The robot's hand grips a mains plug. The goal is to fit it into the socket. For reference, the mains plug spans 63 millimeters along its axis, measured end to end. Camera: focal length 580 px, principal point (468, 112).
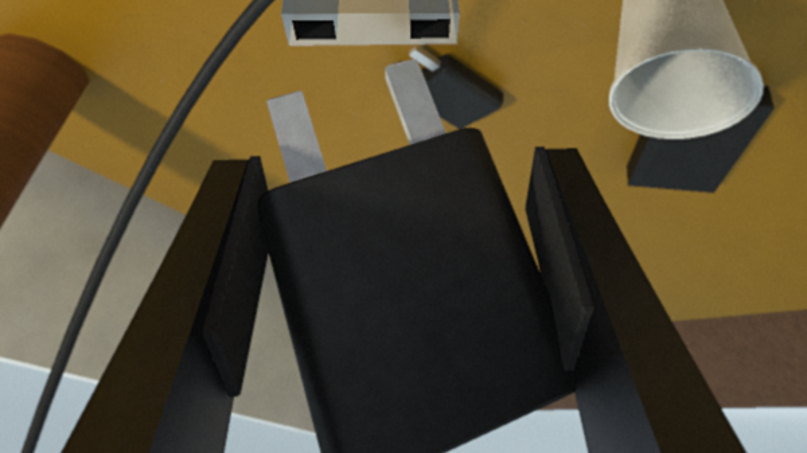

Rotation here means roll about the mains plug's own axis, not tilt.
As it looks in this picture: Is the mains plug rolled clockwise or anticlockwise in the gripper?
Clockwise
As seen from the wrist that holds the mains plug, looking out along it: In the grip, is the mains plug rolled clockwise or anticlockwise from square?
Clockwise
